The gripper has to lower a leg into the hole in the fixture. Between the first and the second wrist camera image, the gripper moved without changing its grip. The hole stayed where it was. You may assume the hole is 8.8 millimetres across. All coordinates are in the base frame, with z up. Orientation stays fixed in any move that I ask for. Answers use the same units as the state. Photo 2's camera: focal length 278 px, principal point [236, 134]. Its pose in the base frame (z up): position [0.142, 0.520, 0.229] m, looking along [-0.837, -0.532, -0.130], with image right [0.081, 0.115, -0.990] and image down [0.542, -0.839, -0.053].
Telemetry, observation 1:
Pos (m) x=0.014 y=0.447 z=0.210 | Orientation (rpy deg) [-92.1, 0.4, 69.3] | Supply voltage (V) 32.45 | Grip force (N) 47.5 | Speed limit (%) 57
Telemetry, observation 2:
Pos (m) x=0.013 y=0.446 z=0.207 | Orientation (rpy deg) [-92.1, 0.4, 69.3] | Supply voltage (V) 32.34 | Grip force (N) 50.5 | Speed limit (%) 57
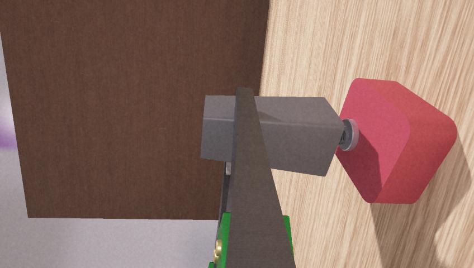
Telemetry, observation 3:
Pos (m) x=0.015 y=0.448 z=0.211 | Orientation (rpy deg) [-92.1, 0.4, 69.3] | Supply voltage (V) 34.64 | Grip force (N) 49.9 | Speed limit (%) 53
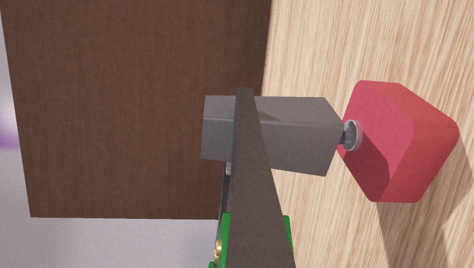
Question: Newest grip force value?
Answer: 49.9 N

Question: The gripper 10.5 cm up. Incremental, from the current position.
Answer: x=0.000 y=0.000 z=0.105
